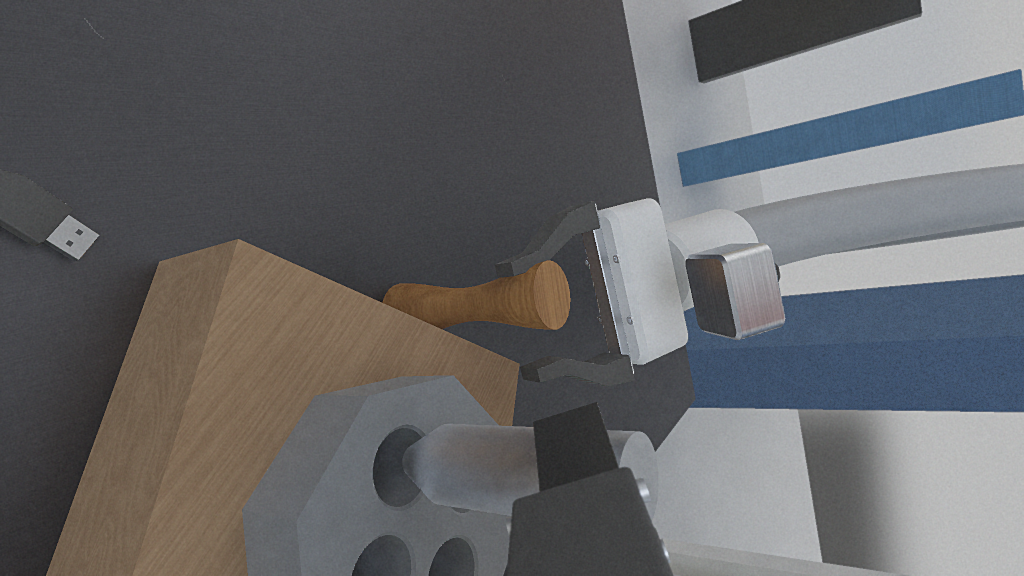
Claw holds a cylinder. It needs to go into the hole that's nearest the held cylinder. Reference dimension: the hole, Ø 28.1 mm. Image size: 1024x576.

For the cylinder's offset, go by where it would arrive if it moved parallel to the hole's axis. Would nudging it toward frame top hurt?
Yes
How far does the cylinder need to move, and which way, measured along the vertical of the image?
2.6 mm toward the bottom
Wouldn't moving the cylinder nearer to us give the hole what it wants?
Yes
